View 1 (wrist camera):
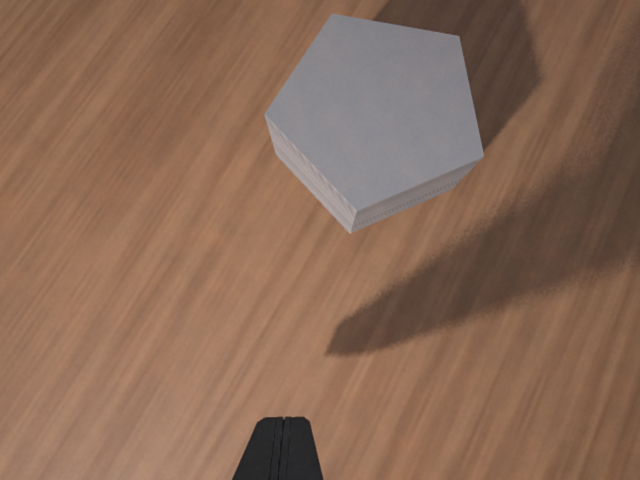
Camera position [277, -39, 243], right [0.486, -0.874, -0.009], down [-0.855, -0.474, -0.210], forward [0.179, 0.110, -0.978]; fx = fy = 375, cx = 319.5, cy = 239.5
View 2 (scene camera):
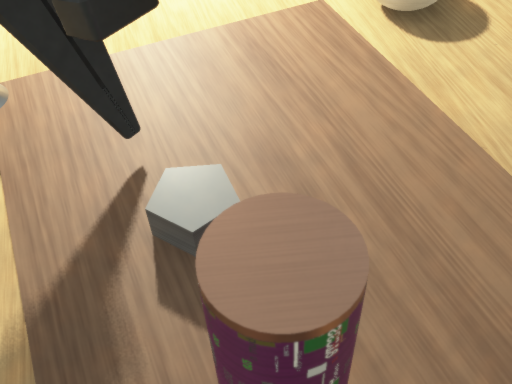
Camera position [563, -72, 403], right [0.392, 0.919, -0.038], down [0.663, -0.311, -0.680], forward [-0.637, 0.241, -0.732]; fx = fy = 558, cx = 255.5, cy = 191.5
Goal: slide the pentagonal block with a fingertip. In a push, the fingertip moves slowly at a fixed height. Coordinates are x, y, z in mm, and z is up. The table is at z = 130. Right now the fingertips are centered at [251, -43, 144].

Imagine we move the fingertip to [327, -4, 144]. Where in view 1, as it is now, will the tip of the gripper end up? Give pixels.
[299, 107]

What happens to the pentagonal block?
It slides, and turns clockwise by about 30° (seen from above).
